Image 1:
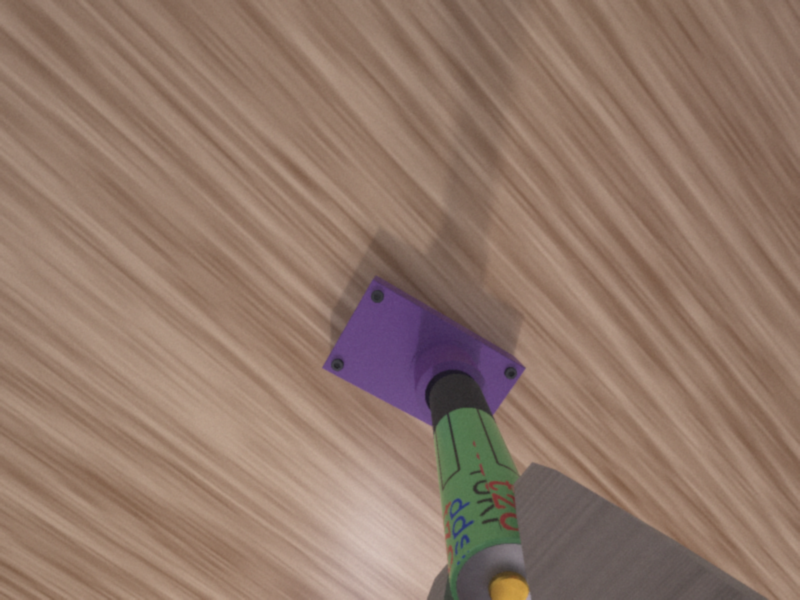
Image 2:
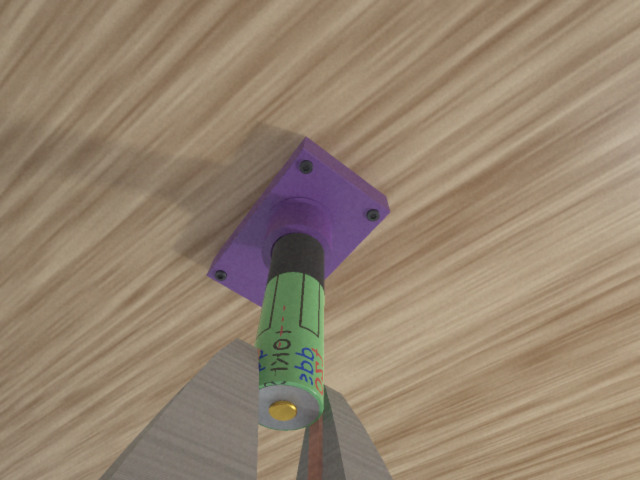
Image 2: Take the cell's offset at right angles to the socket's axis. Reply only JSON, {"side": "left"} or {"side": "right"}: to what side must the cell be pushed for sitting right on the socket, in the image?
{"side": "left"}
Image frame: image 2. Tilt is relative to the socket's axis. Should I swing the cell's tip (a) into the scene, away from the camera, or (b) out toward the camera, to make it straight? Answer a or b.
a
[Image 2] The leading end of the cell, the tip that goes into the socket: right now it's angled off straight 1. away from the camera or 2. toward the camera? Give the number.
2
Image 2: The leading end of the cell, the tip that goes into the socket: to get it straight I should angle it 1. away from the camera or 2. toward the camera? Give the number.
1
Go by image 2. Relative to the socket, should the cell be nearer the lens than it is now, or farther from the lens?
Farther
